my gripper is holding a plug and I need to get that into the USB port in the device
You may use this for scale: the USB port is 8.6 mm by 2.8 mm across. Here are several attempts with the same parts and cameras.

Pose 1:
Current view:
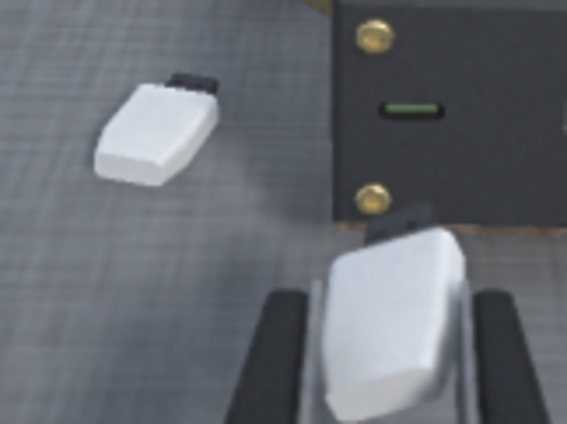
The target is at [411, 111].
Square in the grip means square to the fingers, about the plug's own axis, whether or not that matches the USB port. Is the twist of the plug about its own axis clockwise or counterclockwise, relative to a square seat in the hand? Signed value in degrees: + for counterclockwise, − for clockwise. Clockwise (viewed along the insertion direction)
+23.6
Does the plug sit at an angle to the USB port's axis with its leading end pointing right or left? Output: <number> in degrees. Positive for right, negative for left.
+1.9
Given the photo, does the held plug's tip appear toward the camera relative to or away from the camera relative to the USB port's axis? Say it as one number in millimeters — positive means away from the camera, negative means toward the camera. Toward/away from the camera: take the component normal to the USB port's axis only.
-3.9
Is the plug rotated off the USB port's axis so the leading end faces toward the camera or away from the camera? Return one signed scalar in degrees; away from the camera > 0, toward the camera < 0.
-2.2
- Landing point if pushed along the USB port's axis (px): [409, 85]

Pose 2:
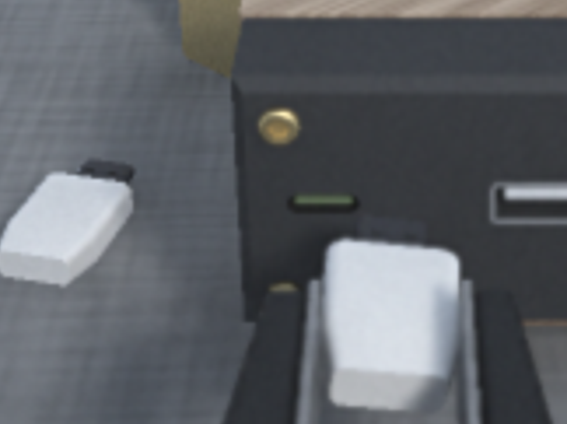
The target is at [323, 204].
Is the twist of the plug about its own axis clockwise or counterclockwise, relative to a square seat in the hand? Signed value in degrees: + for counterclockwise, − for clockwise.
-6.6
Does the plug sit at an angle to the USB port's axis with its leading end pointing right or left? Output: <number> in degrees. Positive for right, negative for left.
0.0
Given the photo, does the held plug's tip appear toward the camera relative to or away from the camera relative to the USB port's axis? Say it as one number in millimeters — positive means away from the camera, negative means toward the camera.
-5.8
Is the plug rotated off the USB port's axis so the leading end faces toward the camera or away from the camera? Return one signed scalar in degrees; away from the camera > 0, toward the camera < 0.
0.0
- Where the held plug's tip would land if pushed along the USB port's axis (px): [393, 165]

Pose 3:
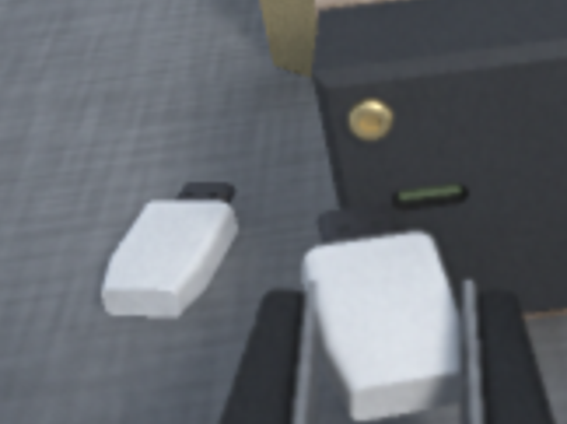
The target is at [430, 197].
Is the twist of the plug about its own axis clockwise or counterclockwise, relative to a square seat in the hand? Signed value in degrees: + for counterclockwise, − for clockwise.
-0.8
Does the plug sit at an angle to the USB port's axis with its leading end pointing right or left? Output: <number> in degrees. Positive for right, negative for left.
-13.1
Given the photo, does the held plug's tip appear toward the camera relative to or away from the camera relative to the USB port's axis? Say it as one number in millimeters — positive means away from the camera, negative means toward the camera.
+1.6
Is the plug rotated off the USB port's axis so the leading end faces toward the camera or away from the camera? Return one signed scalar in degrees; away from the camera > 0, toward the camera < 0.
-6.7
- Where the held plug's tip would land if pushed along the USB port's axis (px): [354, 208]

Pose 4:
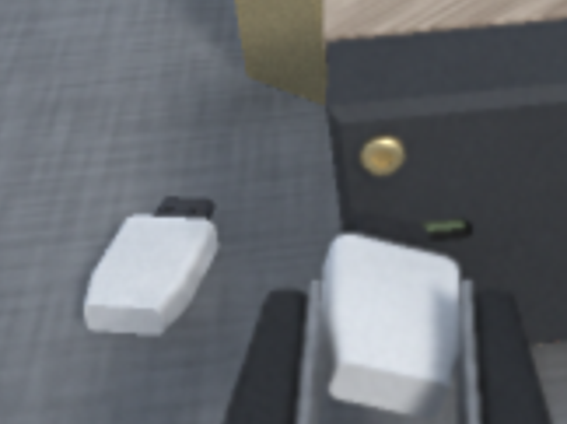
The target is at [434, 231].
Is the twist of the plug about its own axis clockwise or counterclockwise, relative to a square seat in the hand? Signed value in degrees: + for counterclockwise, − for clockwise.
-16.1
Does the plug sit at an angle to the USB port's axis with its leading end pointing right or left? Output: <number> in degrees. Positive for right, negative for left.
+2.0
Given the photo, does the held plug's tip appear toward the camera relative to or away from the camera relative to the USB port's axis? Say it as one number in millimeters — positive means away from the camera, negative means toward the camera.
-1.4
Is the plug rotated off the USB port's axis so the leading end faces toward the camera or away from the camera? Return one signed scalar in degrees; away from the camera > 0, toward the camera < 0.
+0.8
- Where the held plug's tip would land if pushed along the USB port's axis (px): [391, 224]

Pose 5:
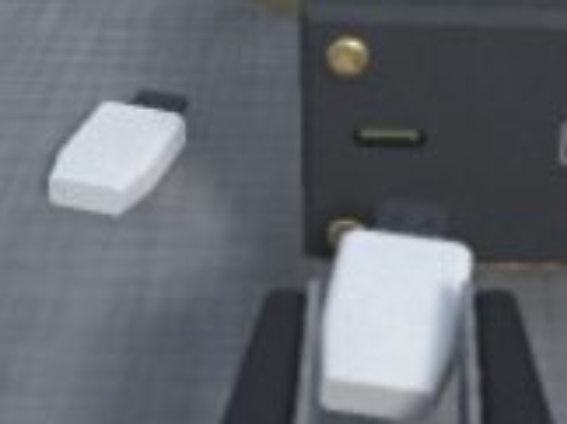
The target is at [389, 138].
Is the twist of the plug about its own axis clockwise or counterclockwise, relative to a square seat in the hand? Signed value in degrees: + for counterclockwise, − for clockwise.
-2.0
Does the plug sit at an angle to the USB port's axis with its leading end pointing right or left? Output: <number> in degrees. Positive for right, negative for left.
+6.4
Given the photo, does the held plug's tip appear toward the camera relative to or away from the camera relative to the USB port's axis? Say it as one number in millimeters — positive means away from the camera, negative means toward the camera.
+1.4
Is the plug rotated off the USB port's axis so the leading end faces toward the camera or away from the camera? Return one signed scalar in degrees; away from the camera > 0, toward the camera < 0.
-7.5
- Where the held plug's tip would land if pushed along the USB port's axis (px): [418, 149]

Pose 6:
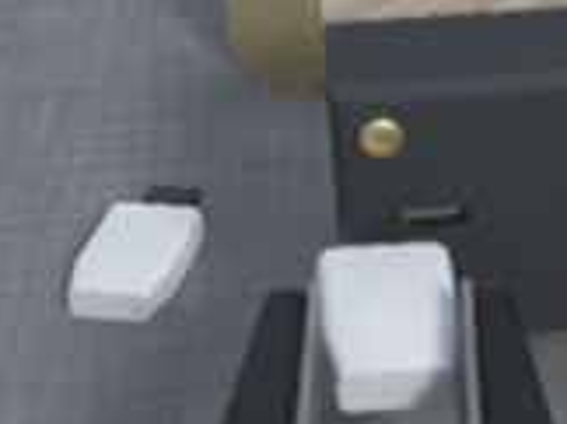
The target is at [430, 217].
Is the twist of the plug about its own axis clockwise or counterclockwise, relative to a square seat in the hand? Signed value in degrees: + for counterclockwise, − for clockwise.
+0.4
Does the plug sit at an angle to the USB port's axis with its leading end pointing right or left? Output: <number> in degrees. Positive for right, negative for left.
-2.7
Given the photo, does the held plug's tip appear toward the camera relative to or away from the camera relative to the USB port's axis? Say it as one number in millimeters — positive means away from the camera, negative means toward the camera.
+0.6
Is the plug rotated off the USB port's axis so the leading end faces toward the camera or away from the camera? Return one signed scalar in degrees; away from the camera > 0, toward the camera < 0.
0.0
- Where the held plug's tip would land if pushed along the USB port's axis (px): [377, 225]

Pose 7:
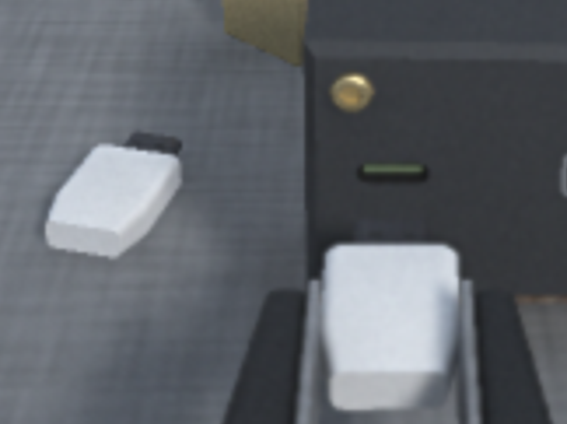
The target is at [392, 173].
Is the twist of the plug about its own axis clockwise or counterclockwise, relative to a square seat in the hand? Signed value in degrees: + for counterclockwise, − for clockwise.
0.0
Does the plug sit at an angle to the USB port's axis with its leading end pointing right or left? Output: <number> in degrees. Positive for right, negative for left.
0.0
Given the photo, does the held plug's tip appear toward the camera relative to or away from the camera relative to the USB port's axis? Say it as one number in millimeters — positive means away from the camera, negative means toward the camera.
0.0
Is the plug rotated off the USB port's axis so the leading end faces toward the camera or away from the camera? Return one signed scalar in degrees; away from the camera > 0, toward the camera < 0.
0.0
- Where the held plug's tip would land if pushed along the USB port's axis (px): [392, 173]

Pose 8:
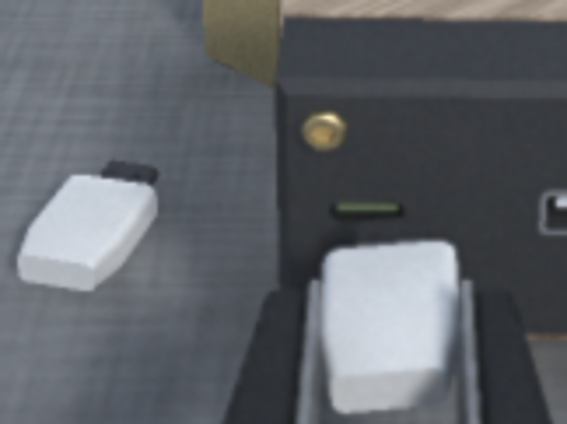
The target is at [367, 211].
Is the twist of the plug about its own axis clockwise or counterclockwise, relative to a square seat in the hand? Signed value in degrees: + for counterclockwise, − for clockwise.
+6.3
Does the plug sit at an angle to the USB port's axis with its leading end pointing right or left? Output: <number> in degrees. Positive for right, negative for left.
0.0
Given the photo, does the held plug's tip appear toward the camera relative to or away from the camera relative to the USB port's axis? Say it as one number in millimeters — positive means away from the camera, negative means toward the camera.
-2.0
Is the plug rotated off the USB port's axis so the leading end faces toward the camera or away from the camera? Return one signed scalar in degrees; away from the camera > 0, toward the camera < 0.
0.0
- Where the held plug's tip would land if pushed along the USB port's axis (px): [392, 197]
